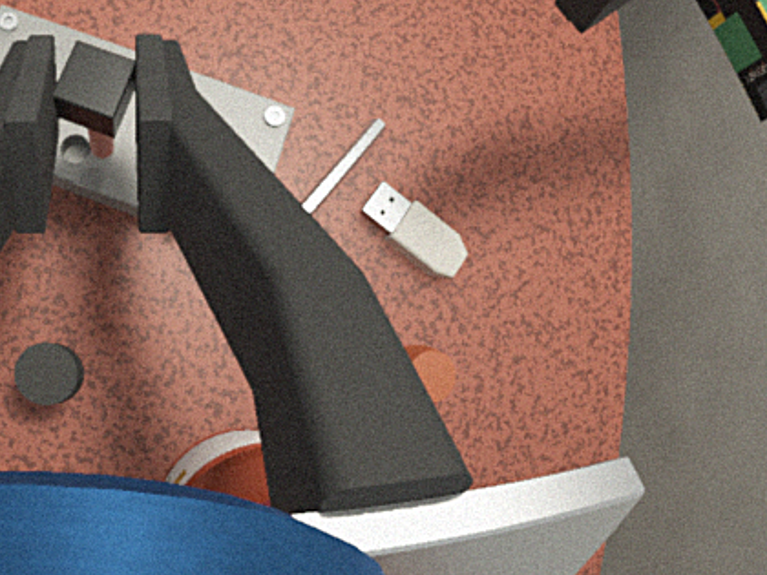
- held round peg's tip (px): [102, 146]
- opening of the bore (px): [75, 148]
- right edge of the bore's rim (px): [90, 146]
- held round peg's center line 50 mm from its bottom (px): [94, 80]
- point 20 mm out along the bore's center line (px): [70, 126]
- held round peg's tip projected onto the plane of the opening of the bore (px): [102, 151]
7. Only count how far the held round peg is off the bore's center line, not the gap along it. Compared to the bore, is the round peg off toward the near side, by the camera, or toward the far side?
Toward the near side, 2.3 mm.
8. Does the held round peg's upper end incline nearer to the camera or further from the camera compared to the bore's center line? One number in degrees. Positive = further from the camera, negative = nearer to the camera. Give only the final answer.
0
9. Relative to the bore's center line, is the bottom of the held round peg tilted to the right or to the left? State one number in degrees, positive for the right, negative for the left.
0
